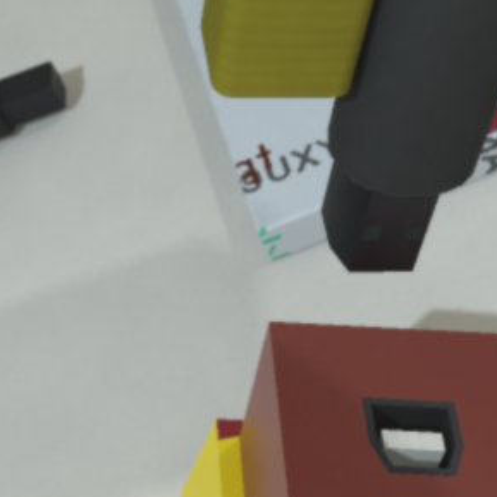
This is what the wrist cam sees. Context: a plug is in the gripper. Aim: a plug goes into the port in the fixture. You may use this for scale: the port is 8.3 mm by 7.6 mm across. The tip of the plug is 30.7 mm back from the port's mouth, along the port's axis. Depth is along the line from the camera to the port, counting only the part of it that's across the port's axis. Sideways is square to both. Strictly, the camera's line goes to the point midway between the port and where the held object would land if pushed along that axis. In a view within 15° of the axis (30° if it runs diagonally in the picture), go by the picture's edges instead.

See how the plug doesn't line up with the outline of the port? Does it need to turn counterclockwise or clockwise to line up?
clockwise
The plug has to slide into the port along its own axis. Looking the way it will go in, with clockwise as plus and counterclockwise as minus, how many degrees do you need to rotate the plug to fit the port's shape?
+4°
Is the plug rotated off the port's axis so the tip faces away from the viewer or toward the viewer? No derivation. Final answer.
Away
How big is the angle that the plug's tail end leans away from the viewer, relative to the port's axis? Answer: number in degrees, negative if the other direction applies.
-2
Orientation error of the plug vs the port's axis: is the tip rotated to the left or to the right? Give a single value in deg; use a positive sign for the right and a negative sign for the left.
1
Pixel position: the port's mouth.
x=414, y=436
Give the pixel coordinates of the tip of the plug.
x=371, y=241
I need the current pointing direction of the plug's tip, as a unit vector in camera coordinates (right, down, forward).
[0.03, 0.68, 0.73]
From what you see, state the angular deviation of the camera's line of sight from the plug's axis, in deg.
41
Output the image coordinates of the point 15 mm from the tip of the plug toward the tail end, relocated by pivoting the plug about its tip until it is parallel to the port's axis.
x=411, y=121
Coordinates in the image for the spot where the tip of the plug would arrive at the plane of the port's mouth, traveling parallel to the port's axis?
x=310, y=428
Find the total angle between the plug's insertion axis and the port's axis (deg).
2
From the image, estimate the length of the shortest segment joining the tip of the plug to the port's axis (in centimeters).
1.11
